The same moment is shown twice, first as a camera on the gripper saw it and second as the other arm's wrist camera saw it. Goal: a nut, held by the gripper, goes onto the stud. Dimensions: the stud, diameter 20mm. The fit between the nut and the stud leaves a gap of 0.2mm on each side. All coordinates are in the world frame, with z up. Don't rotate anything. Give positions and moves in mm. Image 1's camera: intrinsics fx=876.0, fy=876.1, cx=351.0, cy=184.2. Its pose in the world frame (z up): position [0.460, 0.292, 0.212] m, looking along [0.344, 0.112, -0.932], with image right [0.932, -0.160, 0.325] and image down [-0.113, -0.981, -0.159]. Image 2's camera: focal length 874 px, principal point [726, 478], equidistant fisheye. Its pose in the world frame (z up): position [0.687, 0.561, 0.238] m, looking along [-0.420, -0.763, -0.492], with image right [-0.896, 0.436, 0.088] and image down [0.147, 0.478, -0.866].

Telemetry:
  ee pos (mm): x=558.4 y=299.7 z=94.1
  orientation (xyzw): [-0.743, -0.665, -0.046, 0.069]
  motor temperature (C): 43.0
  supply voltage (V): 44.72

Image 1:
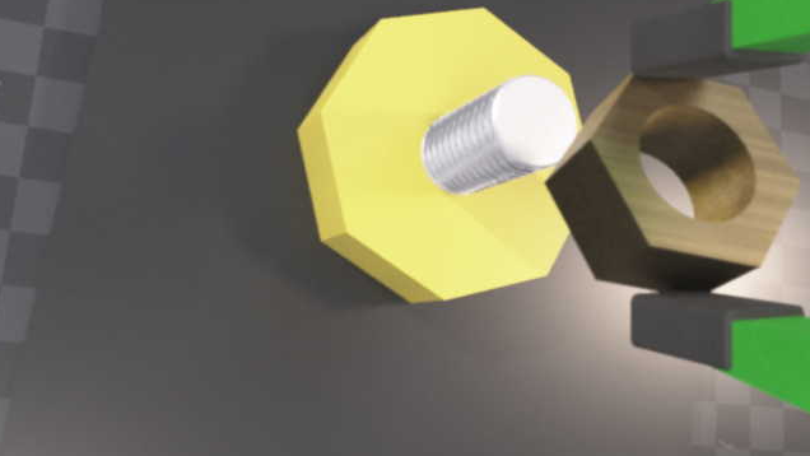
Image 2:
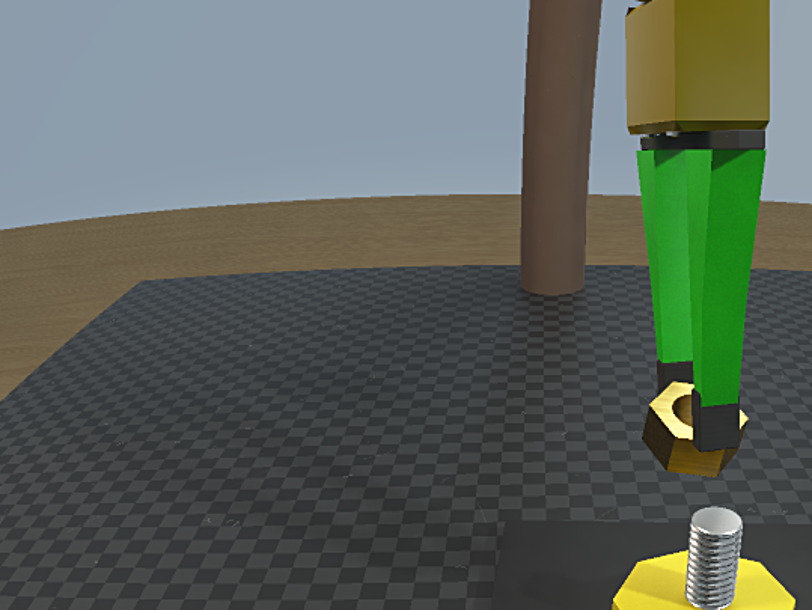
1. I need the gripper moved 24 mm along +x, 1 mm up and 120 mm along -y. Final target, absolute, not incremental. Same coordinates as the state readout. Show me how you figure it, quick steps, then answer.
Now at x=558.4 y=299.7 z=94.1
Move by x=24.0 y=-120.0 z=1.0
x: 558.4 + 24.0 = 582.4
y: 299.7 - 120.0 = 179.7
z: 94.1 + 1.0 = 95.1
Final answer: x=582.4 y=179.7 z=95.1

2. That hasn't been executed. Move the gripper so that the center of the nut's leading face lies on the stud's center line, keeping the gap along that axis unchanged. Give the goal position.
x=554.5 y=320.0 z=94.1
